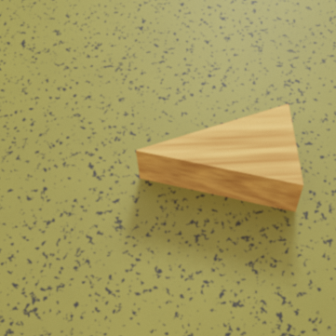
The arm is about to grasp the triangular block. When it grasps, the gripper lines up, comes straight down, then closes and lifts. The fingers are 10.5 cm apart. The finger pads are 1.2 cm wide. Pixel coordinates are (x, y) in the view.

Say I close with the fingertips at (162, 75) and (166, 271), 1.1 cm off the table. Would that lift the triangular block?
Yes
